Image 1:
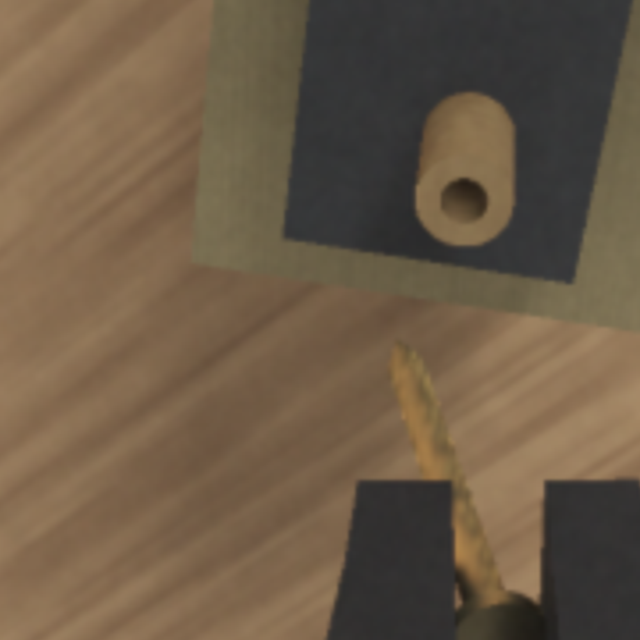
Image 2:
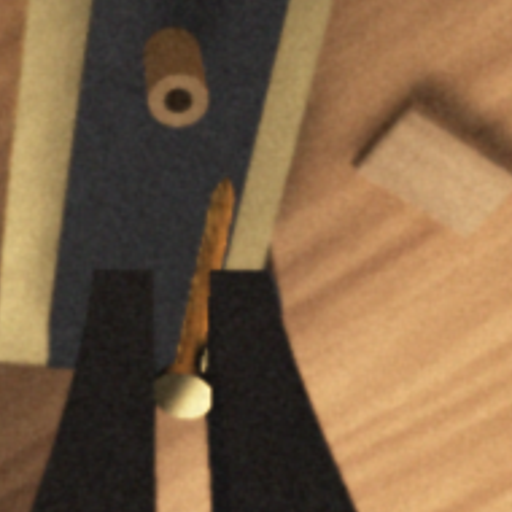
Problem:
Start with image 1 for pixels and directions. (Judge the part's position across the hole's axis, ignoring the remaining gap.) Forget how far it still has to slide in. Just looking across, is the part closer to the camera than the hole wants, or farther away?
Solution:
farther away
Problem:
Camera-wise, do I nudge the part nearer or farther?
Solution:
nearer
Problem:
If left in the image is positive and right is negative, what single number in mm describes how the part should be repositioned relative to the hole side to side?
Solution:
-3 mm
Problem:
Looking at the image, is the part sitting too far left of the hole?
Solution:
Yes
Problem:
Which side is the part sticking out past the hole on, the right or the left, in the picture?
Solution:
left
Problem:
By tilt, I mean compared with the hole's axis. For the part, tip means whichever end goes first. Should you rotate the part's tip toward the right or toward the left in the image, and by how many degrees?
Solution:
Toward the right, 12°
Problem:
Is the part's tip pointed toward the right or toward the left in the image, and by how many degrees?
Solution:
Toward the left, 12°
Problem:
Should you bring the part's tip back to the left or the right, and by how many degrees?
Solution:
The right, 12°
